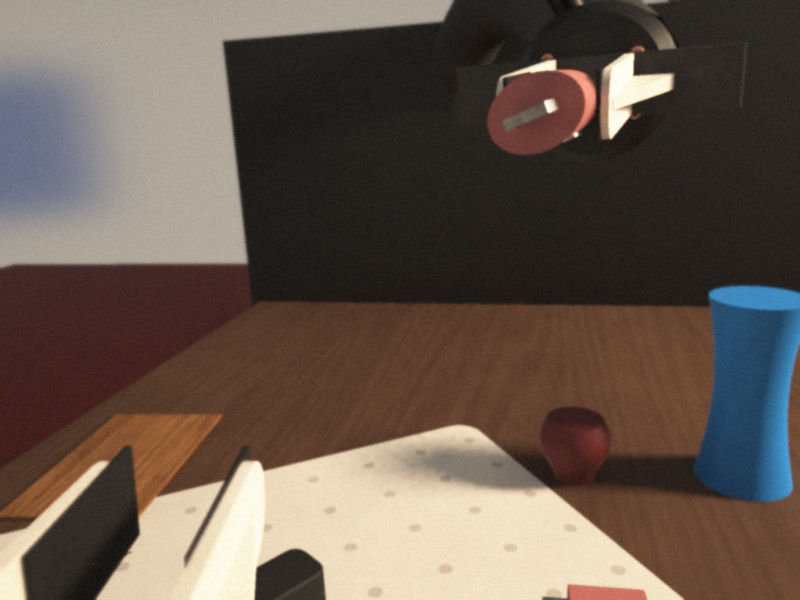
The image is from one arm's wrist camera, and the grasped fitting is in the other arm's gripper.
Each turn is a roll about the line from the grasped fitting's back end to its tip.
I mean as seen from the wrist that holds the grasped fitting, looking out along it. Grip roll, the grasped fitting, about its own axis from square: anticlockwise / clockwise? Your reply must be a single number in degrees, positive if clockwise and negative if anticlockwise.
+21.0
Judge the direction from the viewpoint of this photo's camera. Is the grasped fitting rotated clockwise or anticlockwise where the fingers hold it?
anticlockwise
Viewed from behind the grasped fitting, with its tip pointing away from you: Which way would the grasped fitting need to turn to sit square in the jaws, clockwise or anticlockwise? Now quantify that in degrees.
21.0° anticlockwise
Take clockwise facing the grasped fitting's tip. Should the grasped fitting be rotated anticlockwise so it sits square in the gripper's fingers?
no
